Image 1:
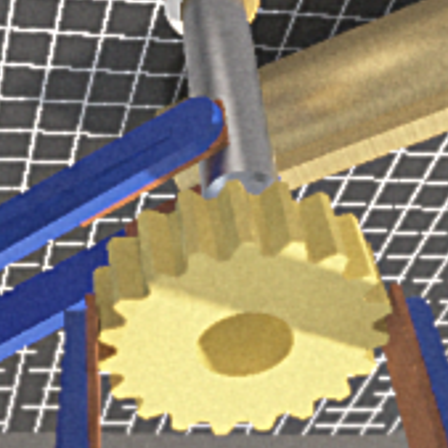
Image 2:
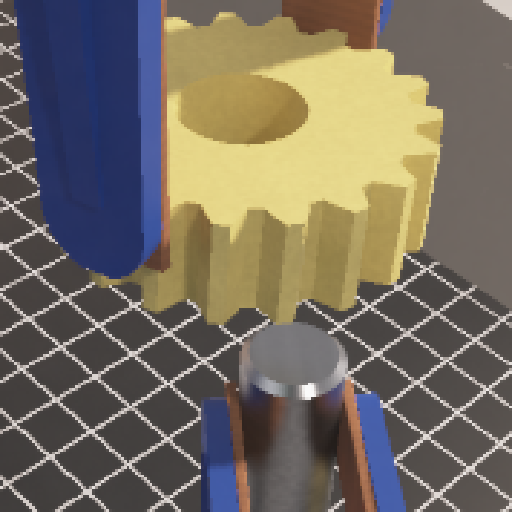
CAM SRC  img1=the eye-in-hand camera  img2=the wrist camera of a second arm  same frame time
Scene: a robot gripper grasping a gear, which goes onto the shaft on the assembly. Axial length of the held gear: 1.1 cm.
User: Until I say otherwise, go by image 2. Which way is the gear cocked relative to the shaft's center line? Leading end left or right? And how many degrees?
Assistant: left, 1.2 degrees
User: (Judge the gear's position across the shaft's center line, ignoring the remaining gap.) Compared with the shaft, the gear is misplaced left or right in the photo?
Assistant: Left
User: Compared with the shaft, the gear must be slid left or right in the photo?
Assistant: Right
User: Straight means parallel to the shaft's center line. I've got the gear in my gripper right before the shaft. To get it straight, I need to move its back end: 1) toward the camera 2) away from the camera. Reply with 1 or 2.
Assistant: 1
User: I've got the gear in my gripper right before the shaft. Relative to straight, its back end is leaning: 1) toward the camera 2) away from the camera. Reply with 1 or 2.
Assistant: 2
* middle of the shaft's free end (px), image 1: (243, 204)
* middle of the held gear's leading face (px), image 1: (231, 282)
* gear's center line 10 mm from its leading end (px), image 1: (243, 337)
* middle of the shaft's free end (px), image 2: (294, 353)
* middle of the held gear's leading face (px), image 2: (234, 202)
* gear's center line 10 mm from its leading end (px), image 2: (240, 120)
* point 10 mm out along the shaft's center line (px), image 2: (299, 289)
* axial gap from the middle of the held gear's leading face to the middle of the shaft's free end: 22.5 mm
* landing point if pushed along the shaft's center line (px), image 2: (228, 354)
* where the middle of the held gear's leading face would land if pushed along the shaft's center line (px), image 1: (216, 176)
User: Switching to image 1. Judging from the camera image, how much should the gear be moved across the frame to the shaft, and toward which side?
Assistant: 3.4 mm toward the right
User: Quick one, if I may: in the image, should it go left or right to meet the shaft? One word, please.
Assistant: right
